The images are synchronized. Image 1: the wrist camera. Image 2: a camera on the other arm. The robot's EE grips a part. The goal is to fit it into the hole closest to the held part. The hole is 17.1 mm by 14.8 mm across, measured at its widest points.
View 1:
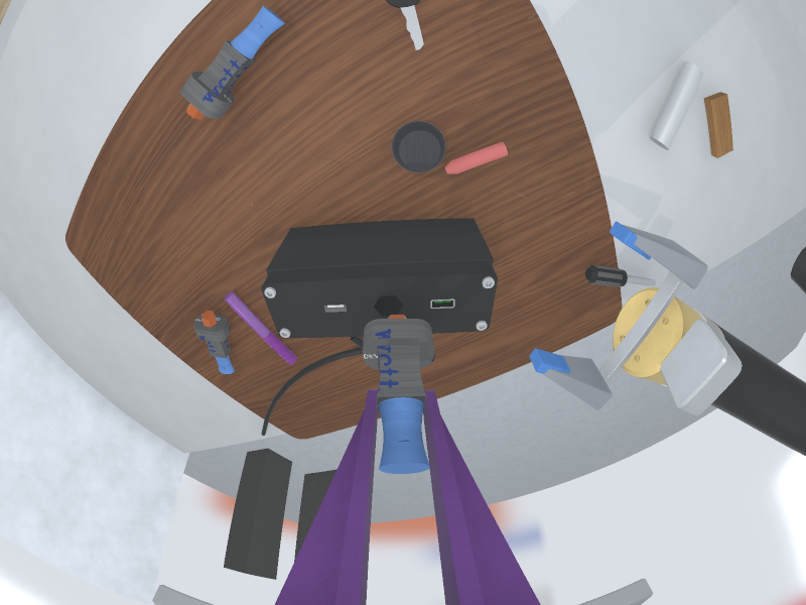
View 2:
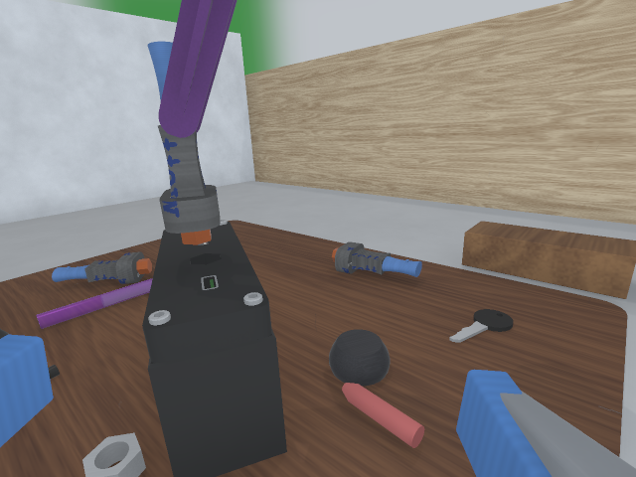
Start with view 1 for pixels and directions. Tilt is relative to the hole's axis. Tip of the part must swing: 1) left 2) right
2

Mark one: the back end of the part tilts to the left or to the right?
right

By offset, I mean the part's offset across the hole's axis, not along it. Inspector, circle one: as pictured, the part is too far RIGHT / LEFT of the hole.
Right

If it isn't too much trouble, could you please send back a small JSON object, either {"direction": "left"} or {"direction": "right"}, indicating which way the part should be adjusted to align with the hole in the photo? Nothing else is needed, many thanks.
{"direction": "left"}

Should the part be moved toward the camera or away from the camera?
toward the camera

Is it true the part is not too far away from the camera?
No
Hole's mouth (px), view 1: (388, 306)
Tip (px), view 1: (397, 322)
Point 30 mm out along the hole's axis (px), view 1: (387, 345)
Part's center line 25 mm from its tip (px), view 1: (398, 357)
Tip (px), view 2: (197, 240)
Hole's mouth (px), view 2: (205, 258)
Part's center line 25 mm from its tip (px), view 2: (188, 188)
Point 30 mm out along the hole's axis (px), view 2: (196, 199)
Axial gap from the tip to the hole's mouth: 11.6 mm
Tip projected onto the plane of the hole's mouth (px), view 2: (201, 262)
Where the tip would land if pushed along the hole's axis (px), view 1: (397, 309)
